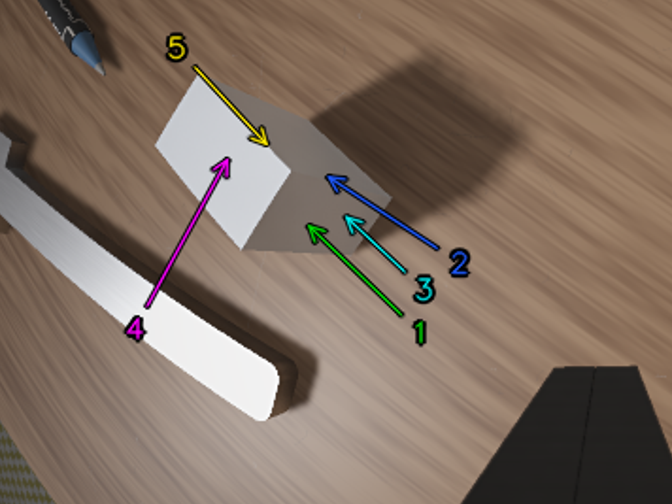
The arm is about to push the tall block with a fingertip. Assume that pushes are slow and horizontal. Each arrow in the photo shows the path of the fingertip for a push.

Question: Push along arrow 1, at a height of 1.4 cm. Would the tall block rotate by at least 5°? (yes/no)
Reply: yes
